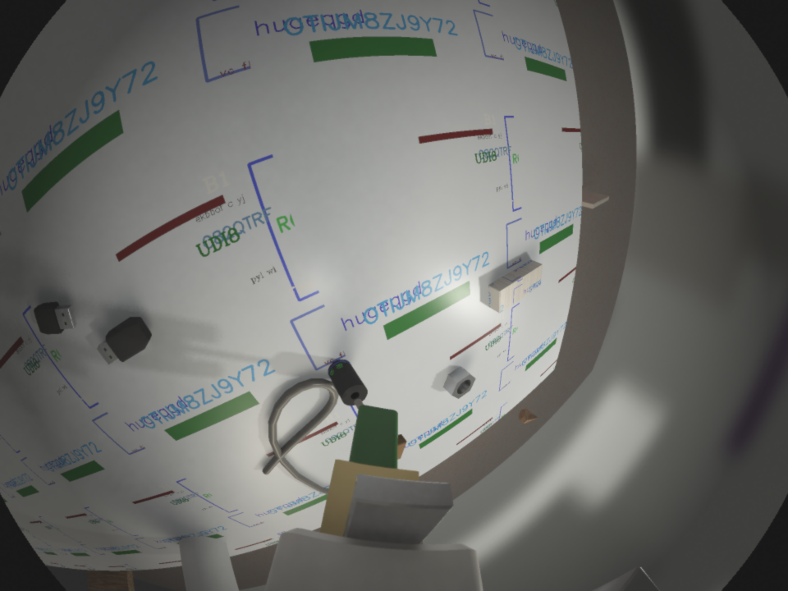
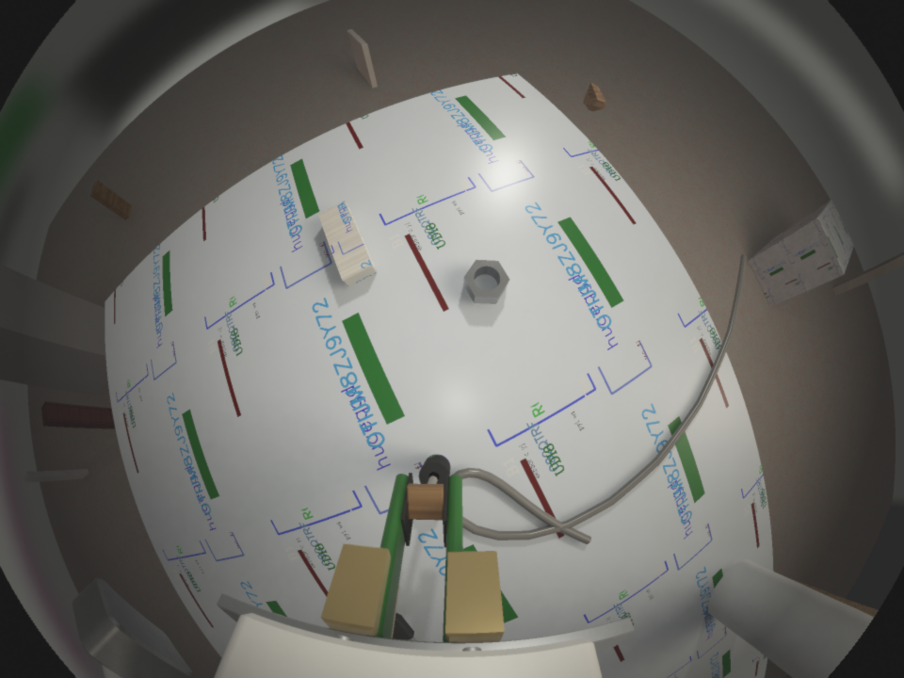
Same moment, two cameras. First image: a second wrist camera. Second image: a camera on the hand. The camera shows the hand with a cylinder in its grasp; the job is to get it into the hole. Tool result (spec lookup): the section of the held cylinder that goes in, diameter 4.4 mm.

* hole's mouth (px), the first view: (355, 395)
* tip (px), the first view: (357, 401)
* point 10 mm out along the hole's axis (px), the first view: (361, 406)
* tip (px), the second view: (433, 480)
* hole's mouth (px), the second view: (434, 476)
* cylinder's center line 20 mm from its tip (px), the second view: (429, 490)
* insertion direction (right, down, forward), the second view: [0.02, 0.20, 0.98]
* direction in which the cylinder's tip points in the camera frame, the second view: [0.02, 0.20, 0.98]
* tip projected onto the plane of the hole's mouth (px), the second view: (433, 477)
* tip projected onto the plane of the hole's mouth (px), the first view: (354, 395)
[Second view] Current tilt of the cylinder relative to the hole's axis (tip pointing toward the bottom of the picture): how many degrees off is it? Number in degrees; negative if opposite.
0
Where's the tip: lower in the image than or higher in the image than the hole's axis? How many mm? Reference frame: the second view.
1 mm lower
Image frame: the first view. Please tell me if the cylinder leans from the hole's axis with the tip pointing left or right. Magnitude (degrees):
Unclear from this view: somewhere between 14 deg left and 25 deg right. A closer look or another angle would help.
